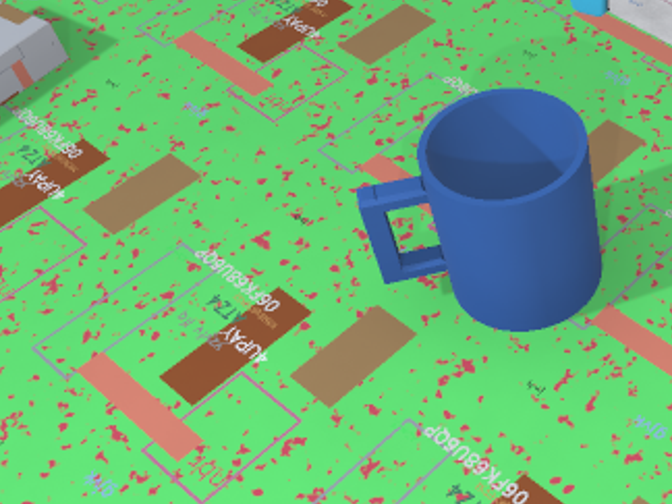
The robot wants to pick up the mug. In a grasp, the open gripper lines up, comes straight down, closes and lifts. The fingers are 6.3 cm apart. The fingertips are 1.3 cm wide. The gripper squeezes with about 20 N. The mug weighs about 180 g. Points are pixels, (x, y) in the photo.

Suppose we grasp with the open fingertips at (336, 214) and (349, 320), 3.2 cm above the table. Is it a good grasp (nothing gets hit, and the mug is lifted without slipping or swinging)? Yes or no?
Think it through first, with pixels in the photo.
Way in: clear.
Between the pads: nothing. They close 0.8 cm to the side of it.
Answer: No
